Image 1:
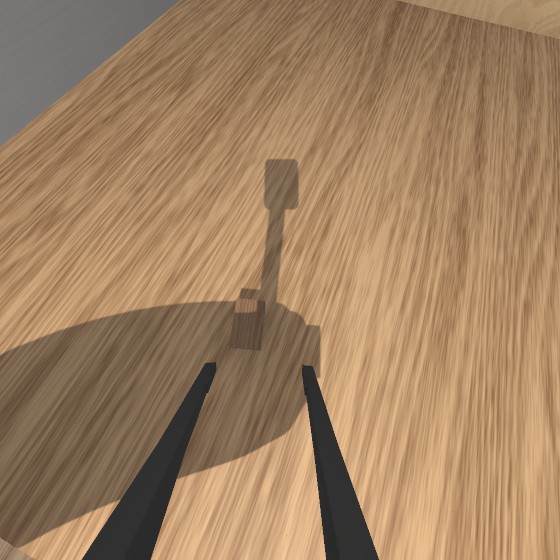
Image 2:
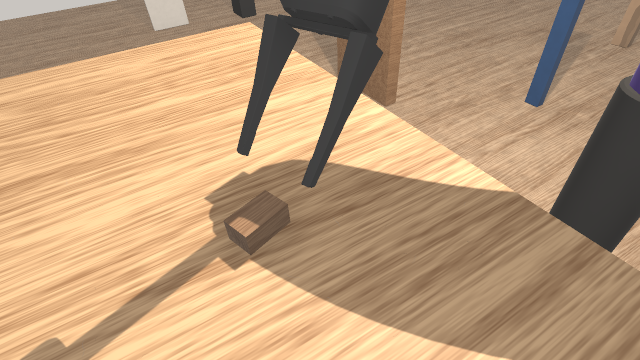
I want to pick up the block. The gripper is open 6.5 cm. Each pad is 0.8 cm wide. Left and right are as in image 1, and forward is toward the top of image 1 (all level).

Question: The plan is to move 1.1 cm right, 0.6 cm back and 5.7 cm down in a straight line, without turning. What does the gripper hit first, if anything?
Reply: The table
